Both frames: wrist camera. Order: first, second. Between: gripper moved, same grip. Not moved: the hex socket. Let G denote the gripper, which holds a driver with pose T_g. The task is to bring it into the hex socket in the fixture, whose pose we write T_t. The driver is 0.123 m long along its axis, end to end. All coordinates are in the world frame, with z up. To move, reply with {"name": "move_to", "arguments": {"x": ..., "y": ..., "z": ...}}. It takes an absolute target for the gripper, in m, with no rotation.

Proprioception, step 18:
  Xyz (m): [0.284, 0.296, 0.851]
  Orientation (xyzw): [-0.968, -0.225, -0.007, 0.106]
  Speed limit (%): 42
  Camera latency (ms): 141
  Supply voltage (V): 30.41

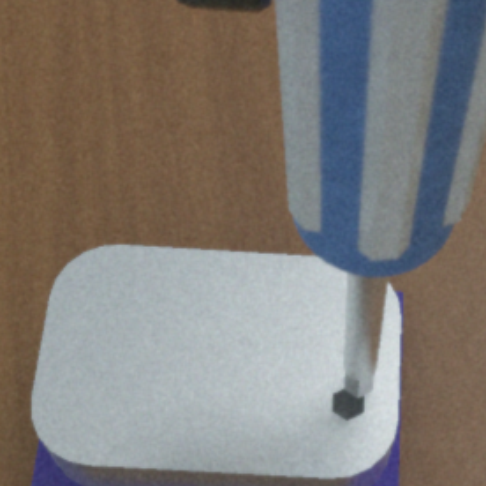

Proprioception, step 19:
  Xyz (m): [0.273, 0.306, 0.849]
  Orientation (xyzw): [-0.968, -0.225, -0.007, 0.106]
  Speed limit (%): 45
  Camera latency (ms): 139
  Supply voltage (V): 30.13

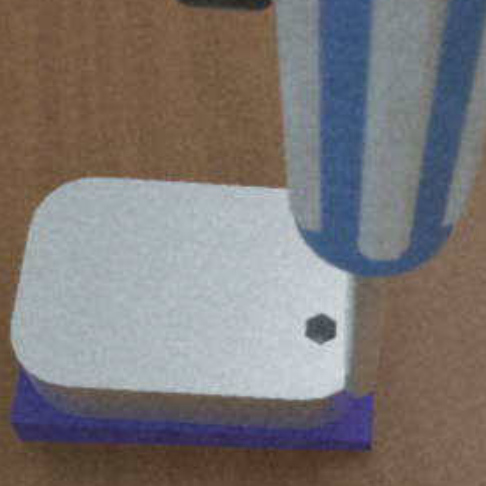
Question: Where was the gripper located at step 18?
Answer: [0.284, 0.296, 0.851]
